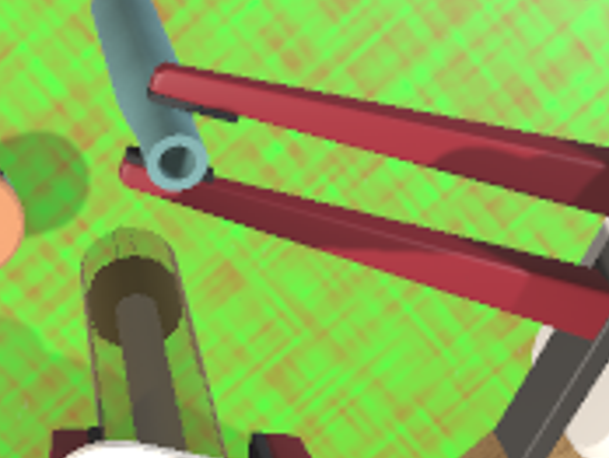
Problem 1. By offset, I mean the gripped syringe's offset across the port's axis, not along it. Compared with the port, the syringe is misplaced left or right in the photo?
Left
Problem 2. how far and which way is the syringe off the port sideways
15.6 mm left
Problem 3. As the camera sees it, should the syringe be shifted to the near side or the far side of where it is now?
the near side
